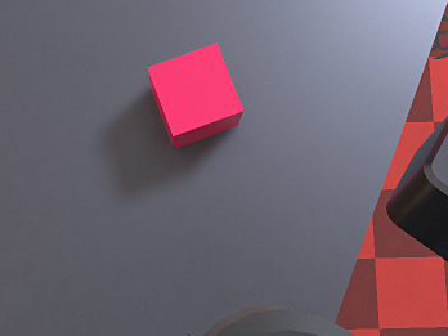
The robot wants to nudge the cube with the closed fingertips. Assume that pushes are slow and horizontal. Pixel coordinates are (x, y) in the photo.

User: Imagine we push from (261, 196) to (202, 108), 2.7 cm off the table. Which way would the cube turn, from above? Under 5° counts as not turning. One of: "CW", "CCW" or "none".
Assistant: none

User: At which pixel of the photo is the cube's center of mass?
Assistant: (194, 97)
